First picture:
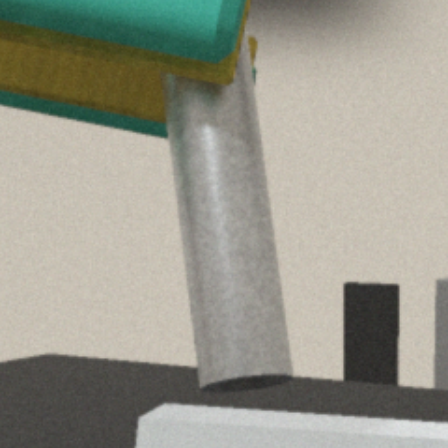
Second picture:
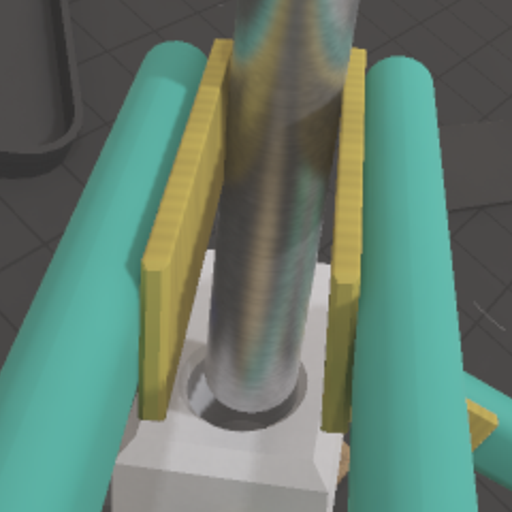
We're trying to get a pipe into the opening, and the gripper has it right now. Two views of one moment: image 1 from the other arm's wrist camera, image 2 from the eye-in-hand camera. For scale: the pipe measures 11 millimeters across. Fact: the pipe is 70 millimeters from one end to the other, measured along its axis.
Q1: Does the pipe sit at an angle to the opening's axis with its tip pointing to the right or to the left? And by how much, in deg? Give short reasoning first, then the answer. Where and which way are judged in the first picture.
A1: Tip at (247, 383)
30 mm back along its center line: (215, 138)
If it were straight, that would be at (269, 144)
The difference has a component of 54.3 px to the left
At about 8.32 px/mm, that's 54.3 / 8.32 = 6.5 mm
Its back end leans asin(6.5 / 30) = 13° that way, so its tip points to the right
Answer: right, 13 degrees

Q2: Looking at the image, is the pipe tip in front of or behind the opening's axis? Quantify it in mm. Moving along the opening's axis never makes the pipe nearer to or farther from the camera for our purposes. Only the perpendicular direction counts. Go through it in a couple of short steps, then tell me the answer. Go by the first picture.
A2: The first picture: tip at (247, 383), opening at (268, 426)
The second picture: tip at (251, 369), opening at (243, 380)
Let g be the gap along the axis, d the offset away from the first picture's camera, and s the offset to the right in the first picture
s ≈ -2.9 mm
In the first picture it looks 4.7 mm out along the axis: 0.99 g - 0.17 d = 4.7
In the second picture it looks 0.9 mm across the axis (right is positive): -1.0 d + 0.03 s = 0.9
Solving: g = 4.6 mm, d = -1.0 mm
Answer: in front, 1.0 mm

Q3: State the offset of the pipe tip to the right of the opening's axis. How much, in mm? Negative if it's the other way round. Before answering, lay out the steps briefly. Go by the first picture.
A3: Tip at (247, 383), opening at (268, 426)
Gap along the axis ≈ 4.6 mm
Pushed straight in, it lands at (243, 422)
Its miss has a component of 24.6 px to the left
Scale that way ≈ 8.58 px/mm
Offset = 24.6 / 8.58 = 2.9 mm
Answer: -2.9

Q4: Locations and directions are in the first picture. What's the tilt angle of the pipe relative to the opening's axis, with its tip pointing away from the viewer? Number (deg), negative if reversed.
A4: 3
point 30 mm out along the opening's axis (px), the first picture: (289, 185)
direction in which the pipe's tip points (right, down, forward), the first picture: [0.14, 0.99, -0.10]
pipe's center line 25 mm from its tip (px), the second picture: (268, 230)
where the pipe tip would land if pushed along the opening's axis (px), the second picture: (249, 399)

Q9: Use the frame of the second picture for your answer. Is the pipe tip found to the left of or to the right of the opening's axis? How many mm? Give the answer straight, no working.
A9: right, 0.9 mm
